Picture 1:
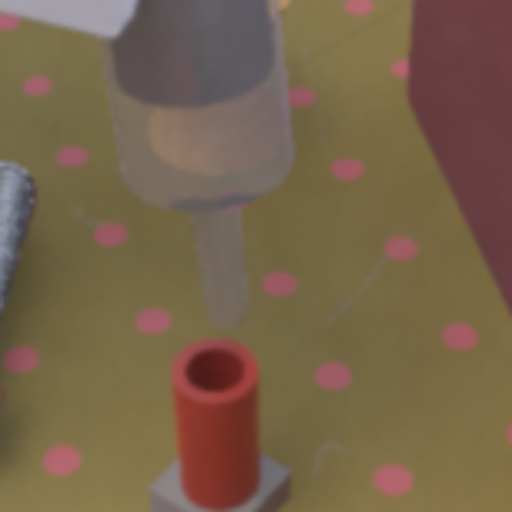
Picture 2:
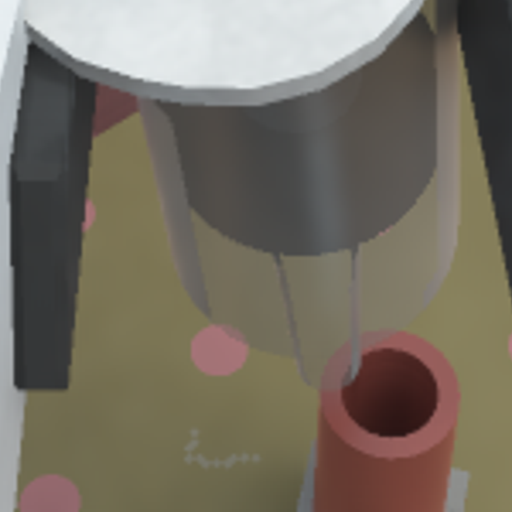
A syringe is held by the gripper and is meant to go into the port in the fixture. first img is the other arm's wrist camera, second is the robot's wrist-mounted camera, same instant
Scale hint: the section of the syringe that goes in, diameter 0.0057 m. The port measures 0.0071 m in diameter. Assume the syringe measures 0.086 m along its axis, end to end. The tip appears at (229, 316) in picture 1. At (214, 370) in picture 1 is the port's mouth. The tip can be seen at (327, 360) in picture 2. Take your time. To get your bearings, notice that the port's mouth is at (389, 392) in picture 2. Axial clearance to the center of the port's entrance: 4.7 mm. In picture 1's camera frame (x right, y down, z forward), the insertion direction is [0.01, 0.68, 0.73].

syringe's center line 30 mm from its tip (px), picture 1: (199, 98)
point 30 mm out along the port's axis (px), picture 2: (413, 150)
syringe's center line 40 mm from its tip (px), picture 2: (297, 75)
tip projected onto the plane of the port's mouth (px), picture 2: (325, 394)
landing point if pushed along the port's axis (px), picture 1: (230, 343)
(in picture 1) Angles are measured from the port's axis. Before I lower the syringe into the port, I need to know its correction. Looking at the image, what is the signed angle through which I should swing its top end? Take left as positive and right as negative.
-4.2°
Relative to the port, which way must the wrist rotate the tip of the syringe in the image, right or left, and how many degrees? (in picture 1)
Left, 4.2 degrees
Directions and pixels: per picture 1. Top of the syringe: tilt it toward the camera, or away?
Toward
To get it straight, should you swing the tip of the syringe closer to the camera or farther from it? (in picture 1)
farther
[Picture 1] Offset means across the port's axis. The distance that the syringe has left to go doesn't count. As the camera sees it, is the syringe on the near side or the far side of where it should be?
the far side
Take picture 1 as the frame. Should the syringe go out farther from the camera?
No
